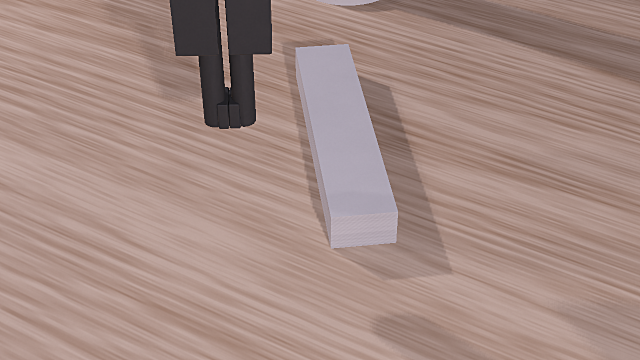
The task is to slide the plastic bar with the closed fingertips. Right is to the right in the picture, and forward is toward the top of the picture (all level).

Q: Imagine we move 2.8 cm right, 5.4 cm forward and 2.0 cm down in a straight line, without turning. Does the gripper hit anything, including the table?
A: No
